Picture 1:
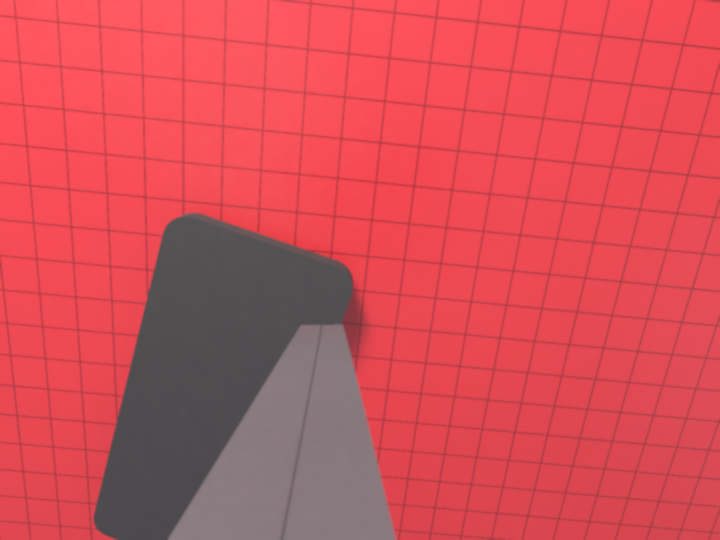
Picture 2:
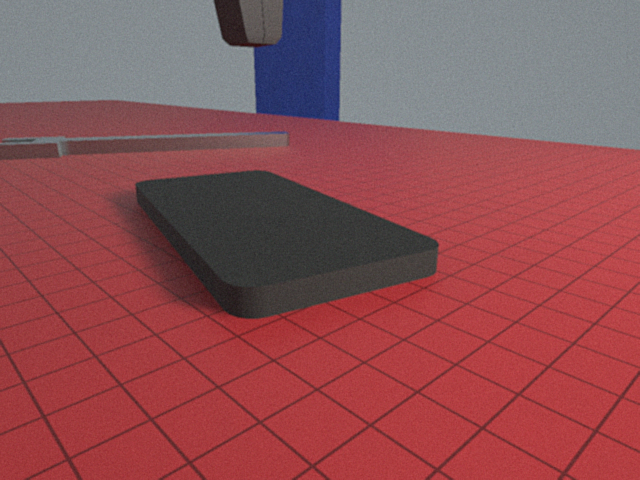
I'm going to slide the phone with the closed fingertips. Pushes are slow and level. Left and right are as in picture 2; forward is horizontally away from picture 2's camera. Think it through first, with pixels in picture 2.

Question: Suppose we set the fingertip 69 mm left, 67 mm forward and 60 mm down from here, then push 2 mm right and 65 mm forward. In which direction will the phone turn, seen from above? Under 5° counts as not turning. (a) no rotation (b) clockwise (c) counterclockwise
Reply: Center of mass: (255, 216)
Path: (103, 221) to (161, 185)
Looking along the push, its line passes 58 mm left of the center of mass.
Pushing on the left turns it clockwise.
Answer: b
